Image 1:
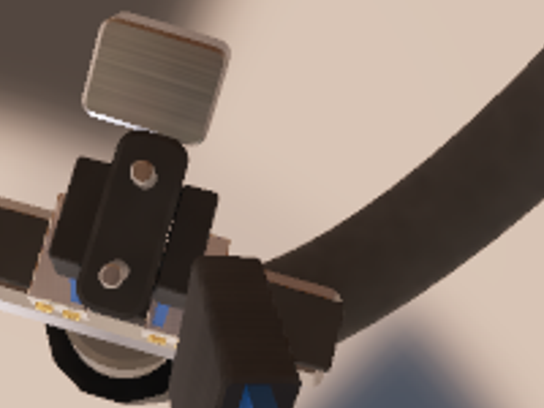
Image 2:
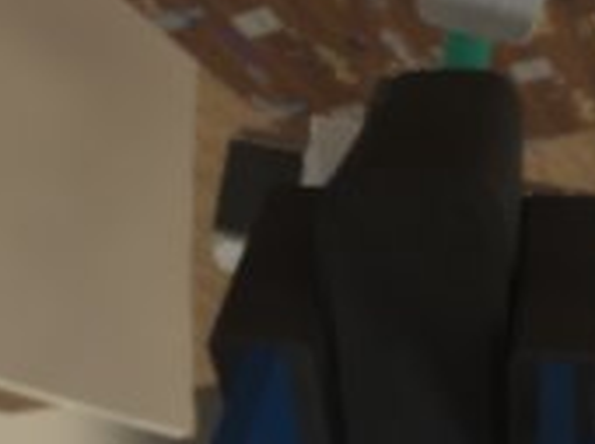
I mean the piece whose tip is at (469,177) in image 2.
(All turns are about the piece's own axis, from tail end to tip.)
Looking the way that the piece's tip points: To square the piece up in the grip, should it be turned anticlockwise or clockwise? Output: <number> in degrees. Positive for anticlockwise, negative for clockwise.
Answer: -1
